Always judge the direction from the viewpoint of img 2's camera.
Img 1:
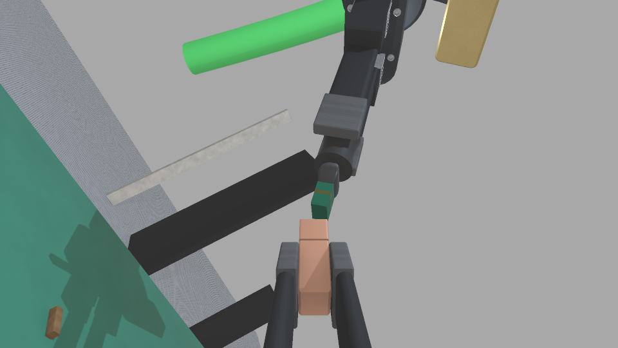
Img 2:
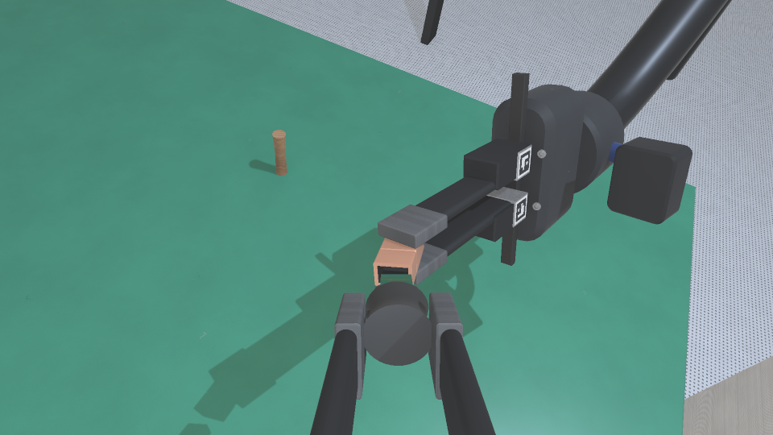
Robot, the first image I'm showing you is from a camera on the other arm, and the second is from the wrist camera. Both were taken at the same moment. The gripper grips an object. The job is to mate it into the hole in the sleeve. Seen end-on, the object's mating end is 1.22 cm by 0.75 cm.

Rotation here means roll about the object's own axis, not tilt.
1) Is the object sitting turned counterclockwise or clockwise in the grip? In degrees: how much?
clockwise, 1°
